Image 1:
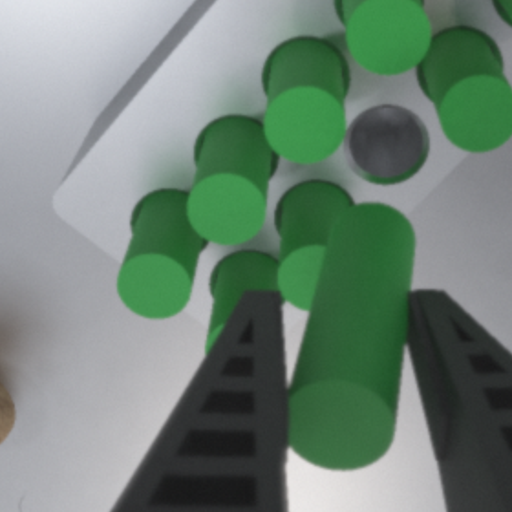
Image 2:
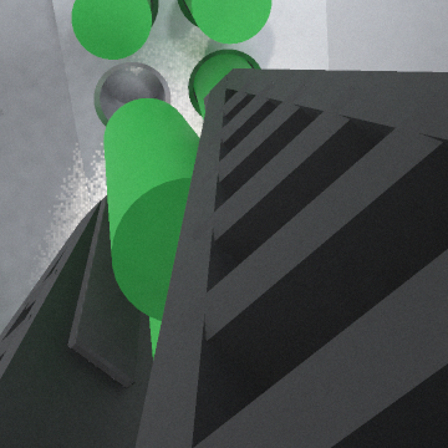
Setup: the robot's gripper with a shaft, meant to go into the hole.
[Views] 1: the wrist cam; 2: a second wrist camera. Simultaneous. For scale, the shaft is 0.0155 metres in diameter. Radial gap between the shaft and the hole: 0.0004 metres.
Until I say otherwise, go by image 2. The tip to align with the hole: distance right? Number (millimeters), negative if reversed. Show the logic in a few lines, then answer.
Tip at x=147, y=141, hole at x=132, y=100
Gap along the axis ≈ 45.6 mm
Pushed straight in, it lands at x=147, y=84
Its miss has a component of 14.7 px right
Scale that way ≈ 4.08 px/mm
Offset = 14.7 / 4.08 = 3.6 mm
Answer: -3.6

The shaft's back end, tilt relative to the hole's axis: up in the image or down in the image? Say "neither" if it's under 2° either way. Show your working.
Tip at x=147, y=141
30 mm back along its center line: x=164, y=186
If it were straight, that would be at x=147, y=209
The difference has a component of 21.3 px up in the image
At about 6.82 px/mm, that's 21.3 / 6.82 = 3.1 mm
Its back end leans asin(3.1 / 30) = 6° that way, so its tip points down in the image
Answer: up

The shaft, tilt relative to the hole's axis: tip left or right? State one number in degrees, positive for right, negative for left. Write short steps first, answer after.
Tip at x=147, y=141
30 mm back along its center line: x=164, y=186
If it were straight, that would be at x=147, y=209
The difference has a component of 17.6 px right
At about 7.4 px/mm, that's 17.6 / 7.4 = 2.4 mm
Its back end leans asin(2.4 / 30) = 5° that way, so its tip points left
Answer: -5

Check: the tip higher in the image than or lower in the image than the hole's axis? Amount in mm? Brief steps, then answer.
Tip at x=147, y=141, hole at x=132, y=100
Gap along the axis ≈ 45.6 mm
Pushed straight in, it lands at x=147, y=84
Its miss has a component of 16.2 px up in the image
Scale that way ≈ 3.99 px/mm
Offset = 16.2 / 3.99 = 4.1 mm
Answer: higher, 4.1 mm
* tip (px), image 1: x=372, y=240
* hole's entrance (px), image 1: x=386, y=145
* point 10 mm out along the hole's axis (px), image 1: x=389, y=163
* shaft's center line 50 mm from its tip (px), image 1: x=341, y=408
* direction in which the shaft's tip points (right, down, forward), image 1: [0.23, -0.38, 0.90]
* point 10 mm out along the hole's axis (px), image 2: x=131, y=111
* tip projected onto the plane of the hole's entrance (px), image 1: x=361, y=145
